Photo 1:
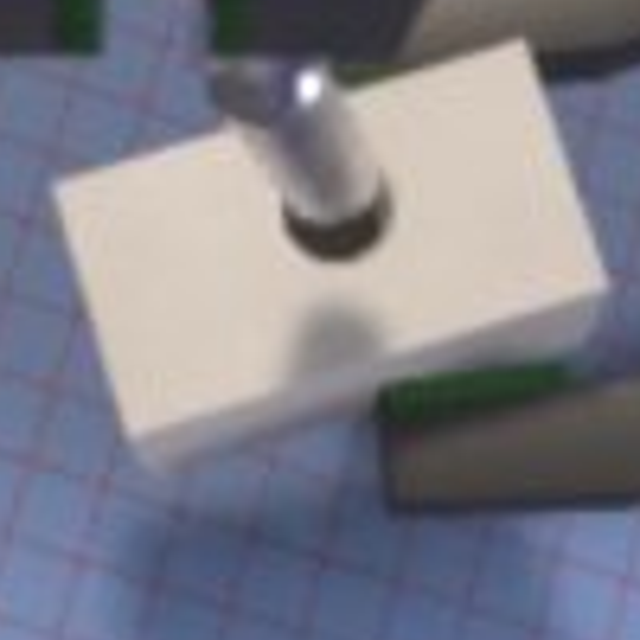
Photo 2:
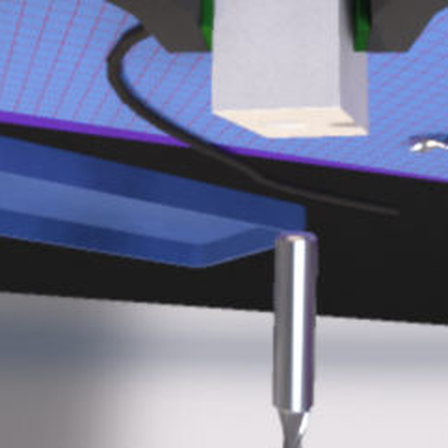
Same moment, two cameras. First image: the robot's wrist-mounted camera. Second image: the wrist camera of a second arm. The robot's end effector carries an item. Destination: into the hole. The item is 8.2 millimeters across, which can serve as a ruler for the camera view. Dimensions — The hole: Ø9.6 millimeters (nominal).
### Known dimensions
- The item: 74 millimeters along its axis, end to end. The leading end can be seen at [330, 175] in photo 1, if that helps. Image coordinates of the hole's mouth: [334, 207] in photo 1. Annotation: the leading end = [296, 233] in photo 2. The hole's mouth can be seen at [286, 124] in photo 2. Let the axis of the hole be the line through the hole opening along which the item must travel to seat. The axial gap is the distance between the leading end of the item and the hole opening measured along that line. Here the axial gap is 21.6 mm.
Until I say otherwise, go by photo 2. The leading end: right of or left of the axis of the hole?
Right

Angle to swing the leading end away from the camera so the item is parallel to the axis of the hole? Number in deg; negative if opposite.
+8

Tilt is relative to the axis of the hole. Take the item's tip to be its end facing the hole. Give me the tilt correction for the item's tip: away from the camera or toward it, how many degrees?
Away from the camera, 8°
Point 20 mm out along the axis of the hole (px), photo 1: [332, 157]
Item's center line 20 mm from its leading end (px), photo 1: [290, 114]
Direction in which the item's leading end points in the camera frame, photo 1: [0.15, 0.26, 0.95]
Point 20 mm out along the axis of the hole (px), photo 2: [287, 225]
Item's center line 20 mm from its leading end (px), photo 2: [294, 337]
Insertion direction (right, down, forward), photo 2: [-0.01, -0.98, 0.21]
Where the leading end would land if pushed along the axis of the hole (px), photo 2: [295, 124]
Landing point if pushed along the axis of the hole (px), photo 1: [332, 228]

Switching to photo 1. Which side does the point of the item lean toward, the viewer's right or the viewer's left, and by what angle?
The viewer's right, 8°
